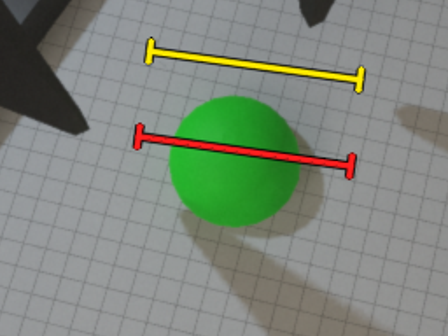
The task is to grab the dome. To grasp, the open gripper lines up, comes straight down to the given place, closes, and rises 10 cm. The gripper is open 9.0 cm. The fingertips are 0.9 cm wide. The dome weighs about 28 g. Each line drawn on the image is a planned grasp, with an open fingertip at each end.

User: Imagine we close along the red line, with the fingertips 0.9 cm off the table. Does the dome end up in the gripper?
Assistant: Yes.
